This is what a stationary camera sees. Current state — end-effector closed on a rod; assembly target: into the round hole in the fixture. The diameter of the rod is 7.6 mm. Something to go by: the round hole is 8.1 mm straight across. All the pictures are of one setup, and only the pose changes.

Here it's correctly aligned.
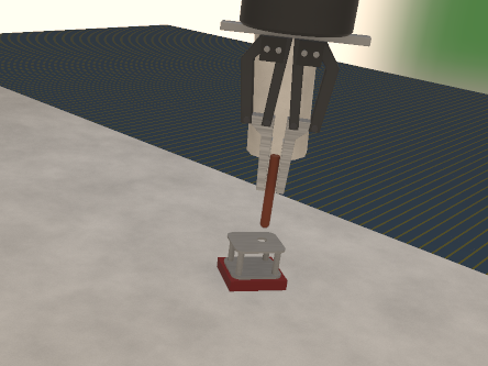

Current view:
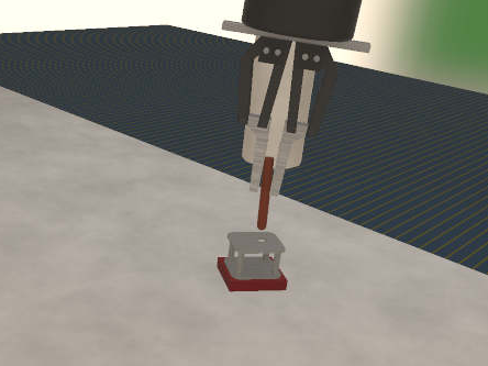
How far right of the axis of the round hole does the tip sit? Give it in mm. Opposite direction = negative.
-2
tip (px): (261, 229)
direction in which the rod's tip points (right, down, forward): [-0.04, 0.91, 0.42]

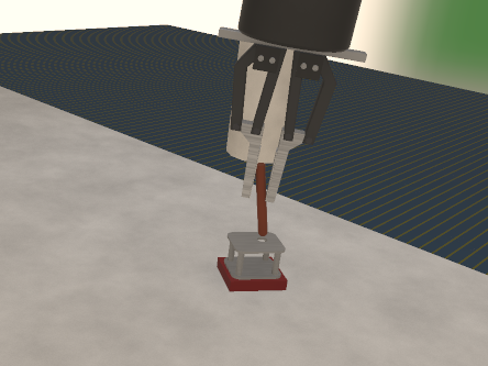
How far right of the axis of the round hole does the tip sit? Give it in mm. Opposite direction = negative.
0
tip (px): (263, 236)
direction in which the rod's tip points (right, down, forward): [0.09, 0.92, 0.38]

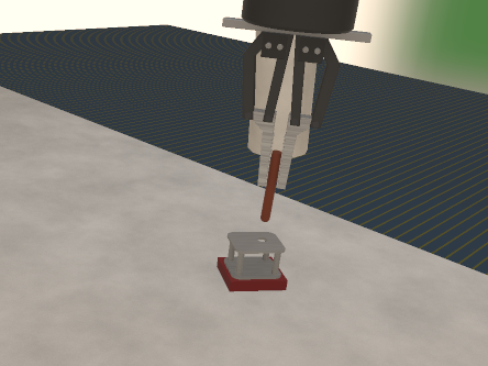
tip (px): (264, 221)
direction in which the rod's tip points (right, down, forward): [-0.09, 0.88, 0.46]

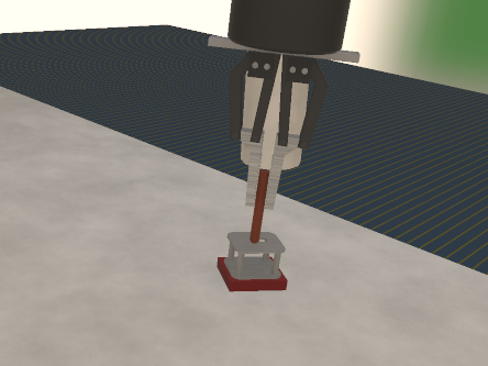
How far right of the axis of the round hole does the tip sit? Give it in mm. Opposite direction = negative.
-6
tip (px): (253, 243)
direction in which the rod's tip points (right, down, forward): [-0.08, 0.91, 0.41]

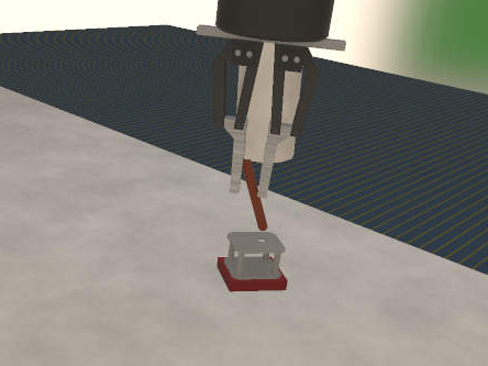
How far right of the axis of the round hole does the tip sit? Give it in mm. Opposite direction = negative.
0
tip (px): (263, 230)
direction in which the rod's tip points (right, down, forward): [0.28, 0.88, 0.38]

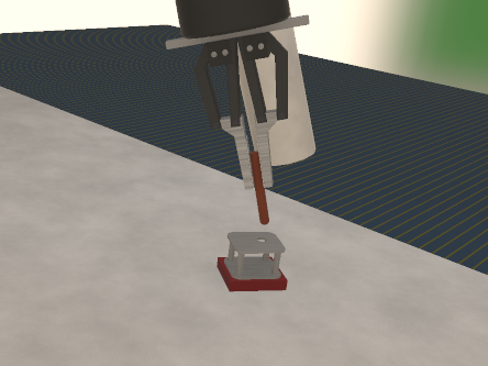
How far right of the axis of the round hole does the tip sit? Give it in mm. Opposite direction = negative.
0
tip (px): (265, 224)
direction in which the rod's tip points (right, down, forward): [0.19, 0.93, 0.33]

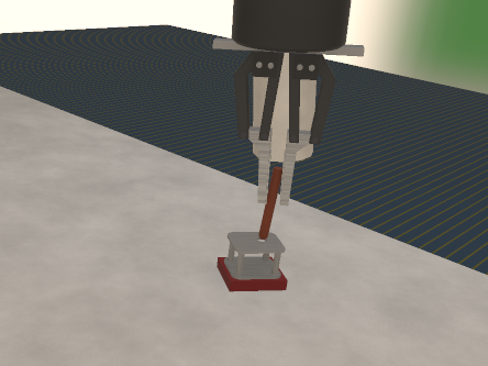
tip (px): (262, 239)
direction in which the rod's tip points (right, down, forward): [-0.15, 0.91, 0.39]
